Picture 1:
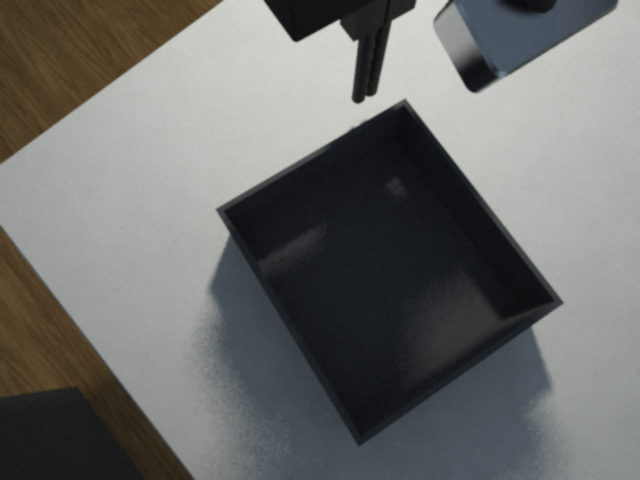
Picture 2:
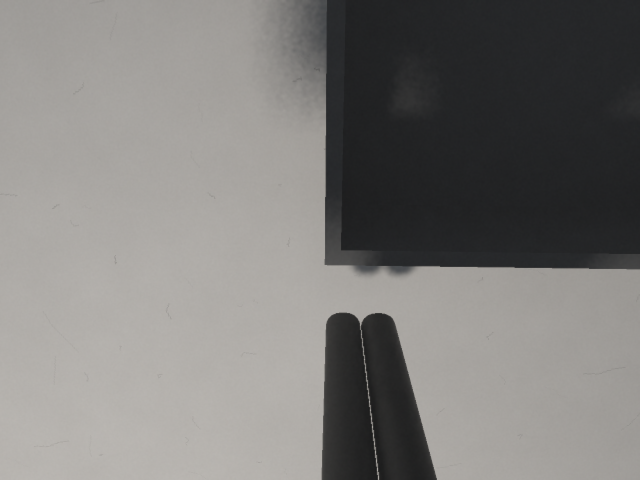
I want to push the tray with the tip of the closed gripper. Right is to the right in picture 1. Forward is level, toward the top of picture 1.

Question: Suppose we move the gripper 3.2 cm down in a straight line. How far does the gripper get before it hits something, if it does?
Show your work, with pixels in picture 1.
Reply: Path of the gripper's tip: [364, 95] to [360, 116]
Height above the table: 2.5 cm to -0.7 cm
After 2.6 cm, a finger hits the table at [360, 118].
Answer: About 2.6 cm
